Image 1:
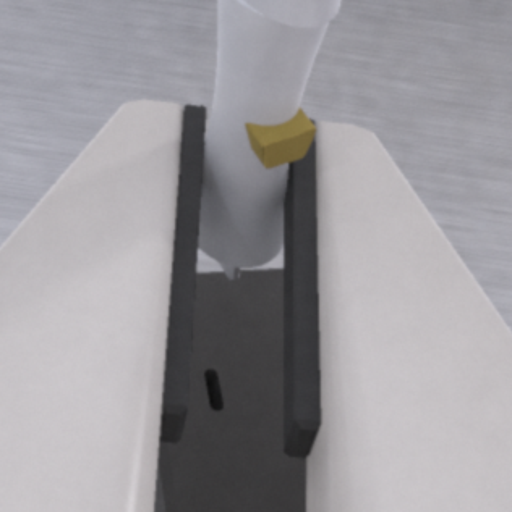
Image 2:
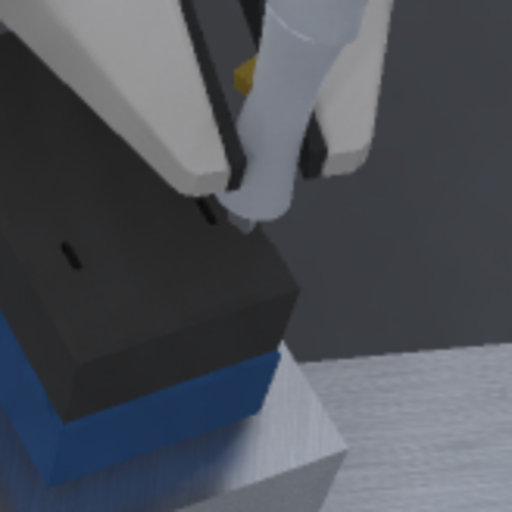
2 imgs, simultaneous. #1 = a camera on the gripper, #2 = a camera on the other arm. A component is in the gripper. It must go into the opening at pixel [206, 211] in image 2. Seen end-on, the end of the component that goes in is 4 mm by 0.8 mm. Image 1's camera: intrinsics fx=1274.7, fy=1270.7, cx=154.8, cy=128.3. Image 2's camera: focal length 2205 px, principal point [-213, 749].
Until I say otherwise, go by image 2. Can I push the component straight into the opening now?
Not yet. Roll the component 18° clockwise, as seen from its rear end. Shift the component 4 mm left and 7 mm away from the camera. Then slide it straight in.

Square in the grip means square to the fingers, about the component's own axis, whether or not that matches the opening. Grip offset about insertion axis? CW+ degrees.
-30°

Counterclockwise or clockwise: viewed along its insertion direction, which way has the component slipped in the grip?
It has slipped counterclockwise in the grip.
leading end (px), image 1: [226, 269]
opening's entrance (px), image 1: [213, 389]
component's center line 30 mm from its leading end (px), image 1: [268, 32]
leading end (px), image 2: [237, 225]
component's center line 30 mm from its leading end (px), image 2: [299, 46]
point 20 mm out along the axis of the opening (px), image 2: [239, 100]
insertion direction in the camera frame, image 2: [-0.02, 0.42, 0.91]
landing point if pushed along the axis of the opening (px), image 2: [225, 264]
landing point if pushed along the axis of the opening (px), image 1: [216, 316]

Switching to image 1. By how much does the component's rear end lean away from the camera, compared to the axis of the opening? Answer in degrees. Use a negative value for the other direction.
0

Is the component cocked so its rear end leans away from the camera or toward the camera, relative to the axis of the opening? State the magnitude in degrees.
0°
